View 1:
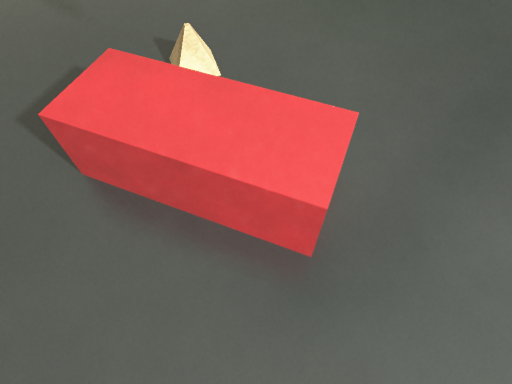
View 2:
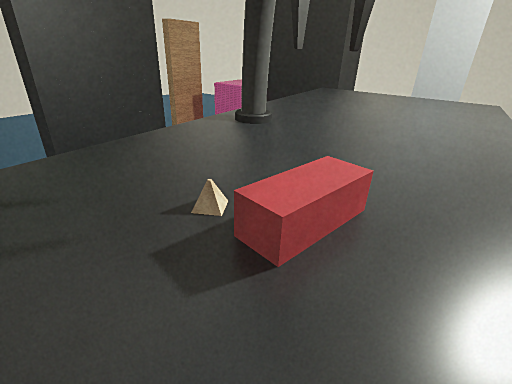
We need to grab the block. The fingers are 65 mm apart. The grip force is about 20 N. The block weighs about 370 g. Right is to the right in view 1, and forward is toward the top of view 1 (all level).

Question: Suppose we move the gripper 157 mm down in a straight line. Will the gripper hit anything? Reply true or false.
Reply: true
